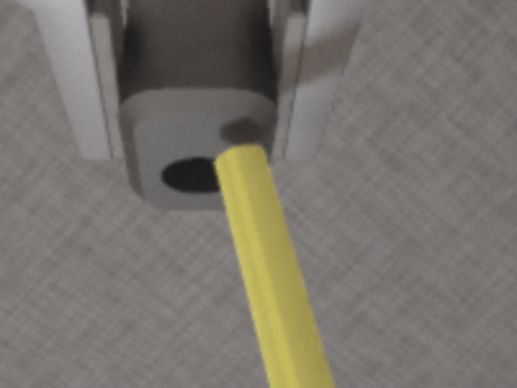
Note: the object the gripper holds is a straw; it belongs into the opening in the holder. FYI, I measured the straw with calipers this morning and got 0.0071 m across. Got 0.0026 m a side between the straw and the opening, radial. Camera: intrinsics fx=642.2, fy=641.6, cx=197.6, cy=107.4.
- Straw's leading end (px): [240, 158]
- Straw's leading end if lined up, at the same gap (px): [199, 197]
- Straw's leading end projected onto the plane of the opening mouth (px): [239, 136]
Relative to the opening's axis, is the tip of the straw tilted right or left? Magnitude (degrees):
Left, 11 degrees
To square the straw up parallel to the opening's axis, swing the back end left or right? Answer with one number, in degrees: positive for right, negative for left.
-11
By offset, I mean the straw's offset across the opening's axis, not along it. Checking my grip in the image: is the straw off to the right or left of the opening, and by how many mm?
Right, 6 mm
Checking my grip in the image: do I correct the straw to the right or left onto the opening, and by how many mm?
Left, 6 mm
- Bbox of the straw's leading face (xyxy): [215, 144, 264, 170]
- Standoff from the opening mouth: 4 mm
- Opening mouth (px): [199, 176]
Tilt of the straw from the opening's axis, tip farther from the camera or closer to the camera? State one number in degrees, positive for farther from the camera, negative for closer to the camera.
-2
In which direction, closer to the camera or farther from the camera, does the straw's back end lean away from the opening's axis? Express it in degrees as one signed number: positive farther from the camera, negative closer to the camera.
2
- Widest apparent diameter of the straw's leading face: 51 px
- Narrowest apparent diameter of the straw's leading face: 23 px
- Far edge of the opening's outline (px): [200, 194]
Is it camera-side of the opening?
Yes.
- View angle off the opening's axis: 62 degrees
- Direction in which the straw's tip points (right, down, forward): [-0.20, -0.82, 0.53]
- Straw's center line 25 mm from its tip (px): [290, 342]
